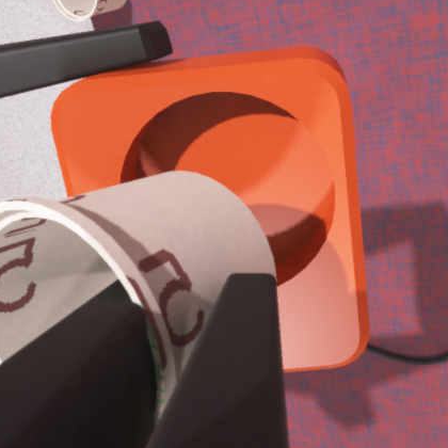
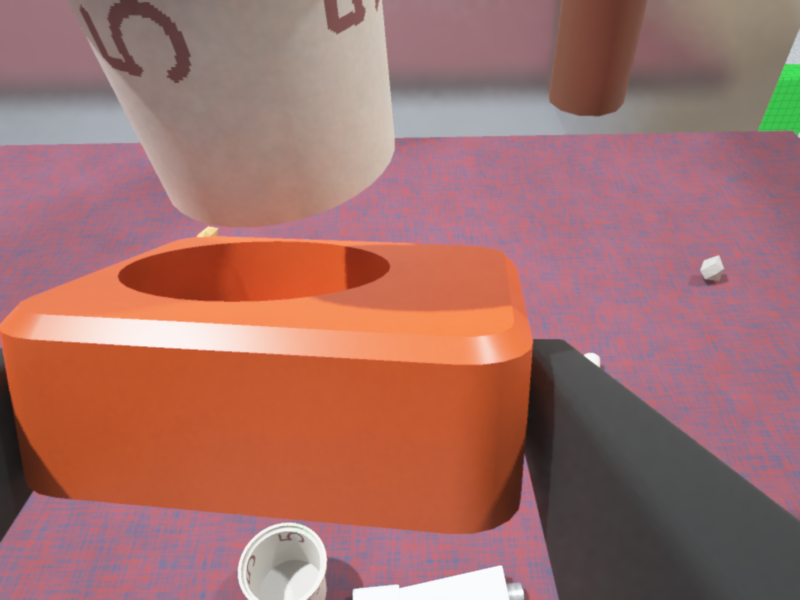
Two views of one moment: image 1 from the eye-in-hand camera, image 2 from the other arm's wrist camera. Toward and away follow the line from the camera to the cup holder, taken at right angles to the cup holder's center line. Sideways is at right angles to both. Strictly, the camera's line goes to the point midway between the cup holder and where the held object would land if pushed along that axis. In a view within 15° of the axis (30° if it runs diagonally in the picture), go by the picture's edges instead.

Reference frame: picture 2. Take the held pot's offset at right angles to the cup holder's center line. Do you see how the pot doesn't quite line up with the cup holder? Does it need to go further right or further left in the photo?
It needs to go further left.

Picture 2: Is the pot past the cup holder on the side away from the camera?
No

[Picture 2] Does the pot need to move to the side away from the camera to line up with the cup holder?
Yes

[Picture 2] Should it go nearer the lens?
No

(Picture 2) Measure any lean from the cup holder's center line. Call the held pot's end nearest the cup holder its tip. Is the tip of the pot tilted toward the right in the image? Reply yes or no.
yes

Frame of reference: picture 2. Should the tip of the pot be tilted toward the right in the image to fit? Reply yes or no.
no

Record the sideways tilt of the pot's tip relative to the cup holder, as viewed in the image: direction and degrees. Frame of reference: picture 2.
Right, 12.9°

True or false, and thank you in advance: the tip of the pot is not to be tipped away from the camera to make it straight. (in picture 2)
True

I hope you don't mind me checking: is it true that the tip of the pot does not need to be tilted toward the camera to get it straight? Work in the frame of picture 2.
No
